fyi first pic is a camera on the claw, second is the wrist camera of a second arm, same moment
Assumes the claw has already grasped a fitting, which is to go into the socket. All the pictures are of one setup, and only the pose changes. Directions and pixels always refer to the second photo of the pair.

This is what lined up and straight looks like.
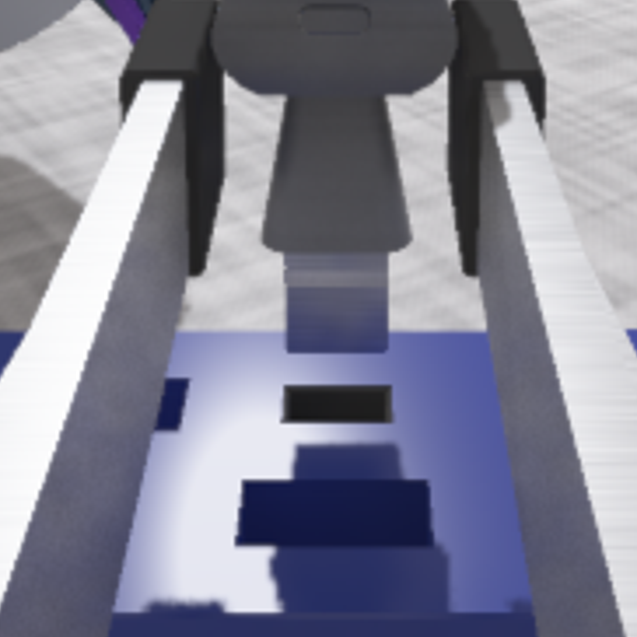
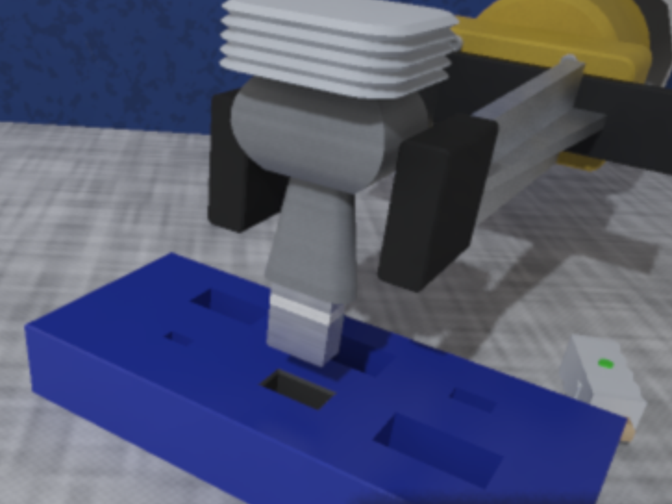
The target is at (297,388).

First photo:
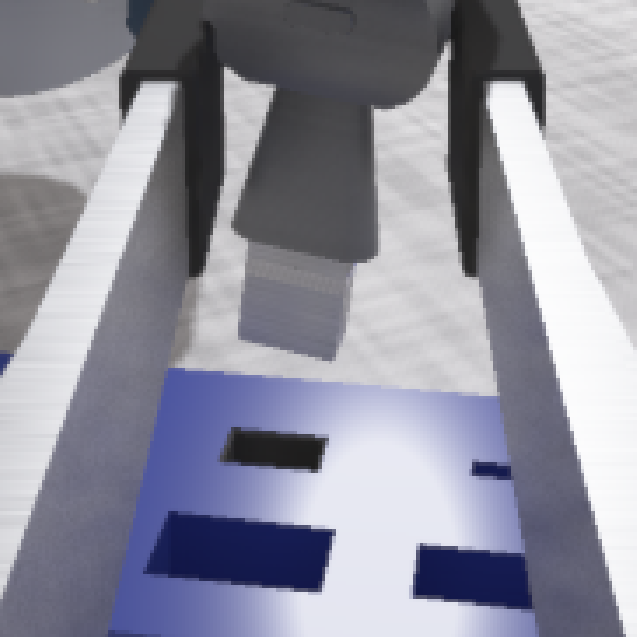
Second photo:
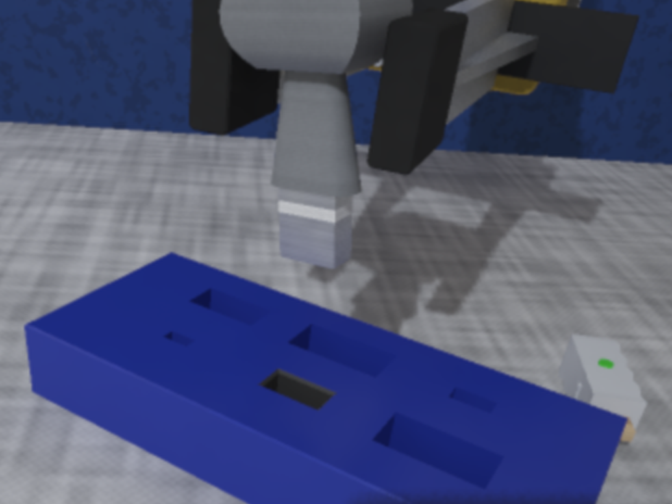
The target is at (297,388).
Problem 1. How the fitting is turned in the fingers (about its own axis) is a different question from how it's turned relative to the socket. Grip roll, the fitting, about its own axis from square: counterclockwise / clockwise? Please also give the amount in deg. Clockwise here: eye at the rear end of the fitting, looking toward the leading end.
Clockwise, 12°
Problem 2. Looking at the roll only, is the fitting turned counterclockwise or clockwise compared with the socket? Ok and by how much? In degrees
Clockwise, 4°
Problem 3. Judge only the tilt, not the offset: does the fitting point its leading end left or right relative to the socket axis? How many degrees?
Right, 7°

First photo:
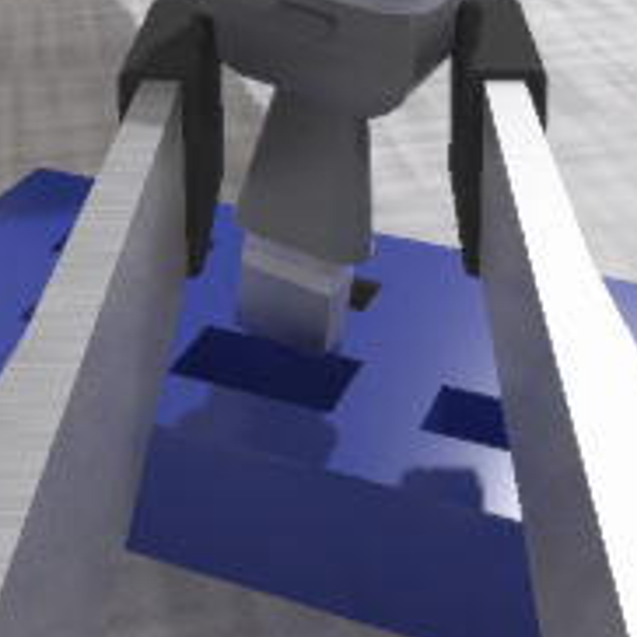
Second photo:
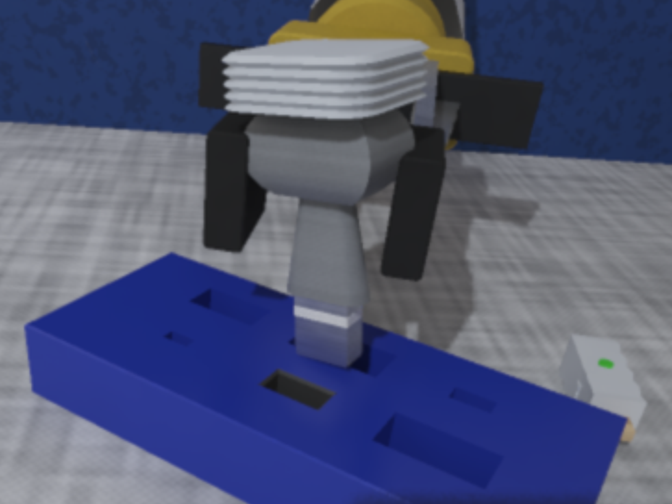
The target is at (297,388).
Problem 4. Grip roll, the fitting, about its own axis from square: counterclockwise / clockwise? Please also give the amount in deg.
Clockwise, 24°
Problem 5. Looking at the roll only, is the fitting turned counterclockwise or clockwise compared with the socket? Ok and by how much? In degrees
Clockwise, 3°
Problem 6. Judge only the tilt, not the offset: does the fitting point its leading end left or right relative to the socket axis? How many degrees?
Right, 8°

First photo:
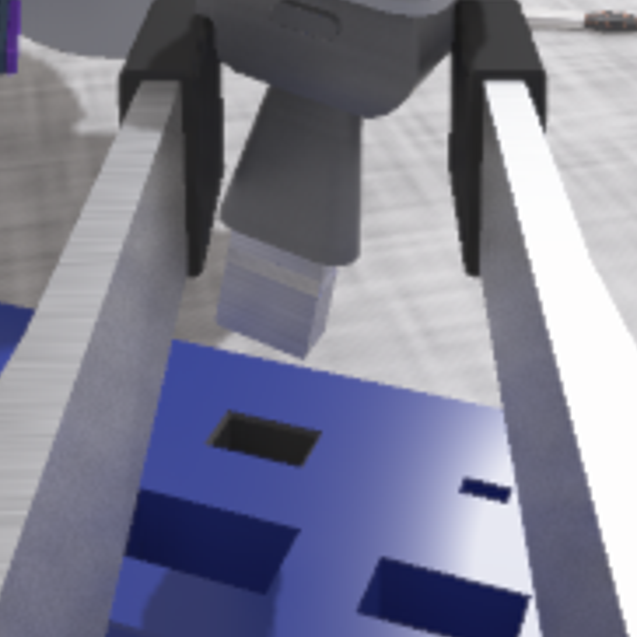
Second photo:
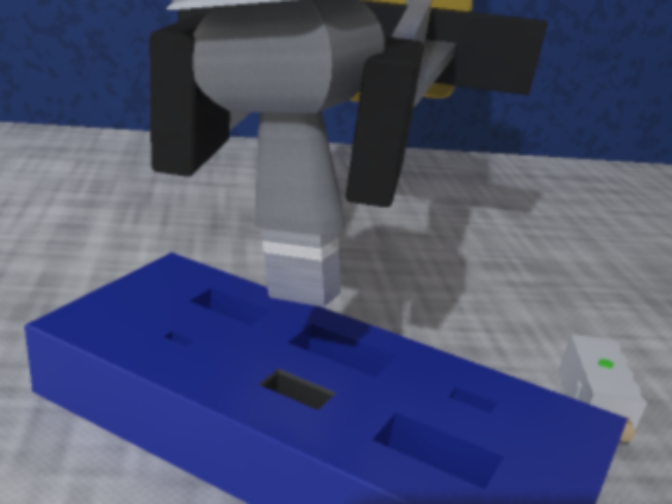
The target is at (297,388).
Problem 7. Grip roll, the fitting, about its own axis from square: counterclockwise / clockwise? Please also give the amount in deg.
Clockwise, 21°
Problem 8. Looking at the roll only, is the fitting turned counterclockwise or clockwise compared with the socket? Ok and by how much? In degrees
Clockwise, 2°
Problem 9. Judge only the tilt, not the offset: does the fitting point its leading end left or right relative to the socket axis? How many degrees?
Right, 10°

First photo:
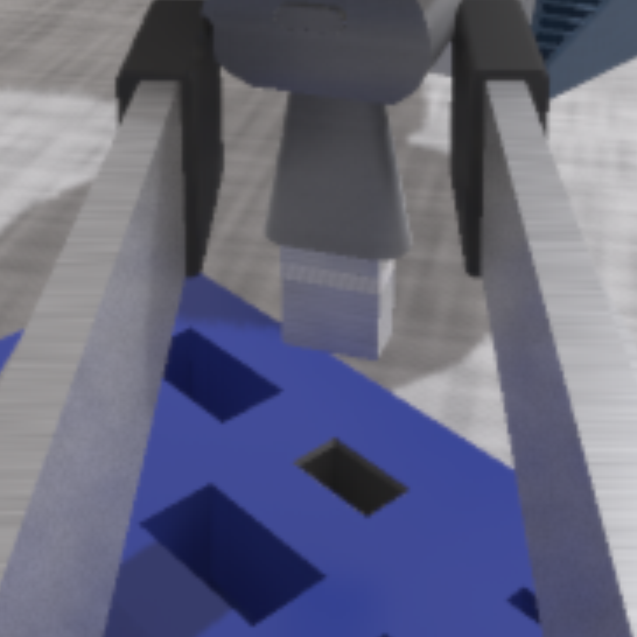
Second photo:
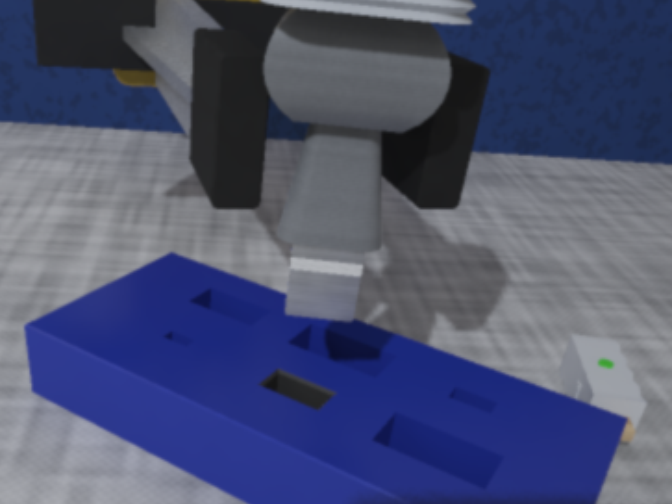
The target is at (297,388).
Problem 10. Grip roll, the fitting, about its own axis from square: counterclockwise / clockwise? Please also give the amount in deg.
Clockwise, 18°
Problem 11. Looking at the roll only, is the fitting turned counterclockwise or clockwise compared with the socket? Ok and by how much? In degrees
Counterclockwise, 29°
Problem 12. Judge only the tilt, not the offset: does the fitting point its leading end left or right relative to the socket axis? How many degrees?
Left, 1°
